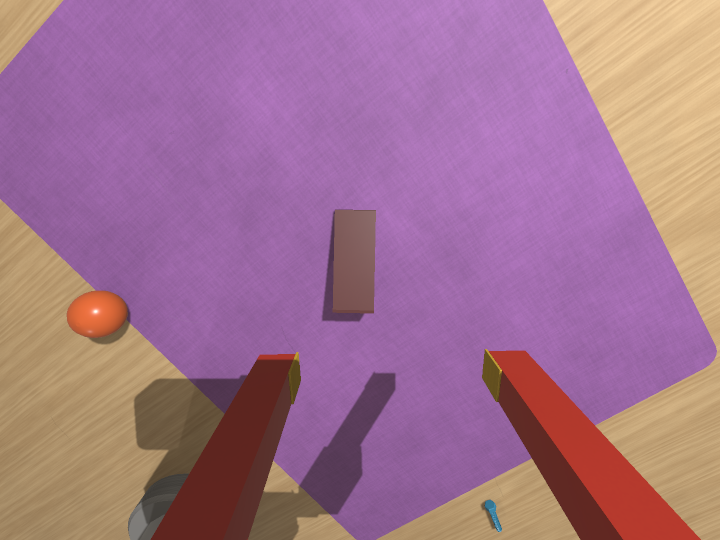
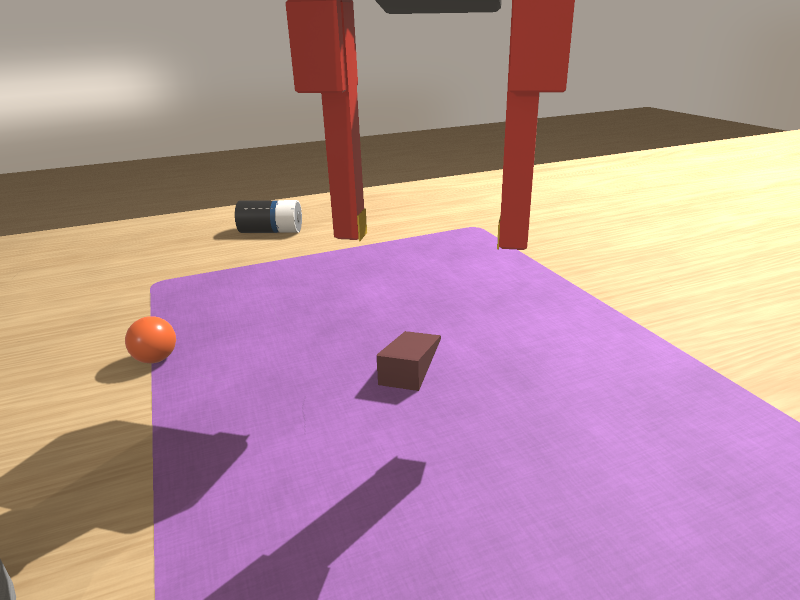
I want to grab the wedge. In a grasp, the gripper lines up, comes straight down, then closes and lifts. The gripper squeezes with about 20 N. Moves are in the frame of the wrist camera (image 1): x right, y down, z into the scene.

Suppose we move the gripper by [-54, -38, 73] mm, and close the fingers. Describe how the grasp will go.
A finger hits the wedge on the way in.
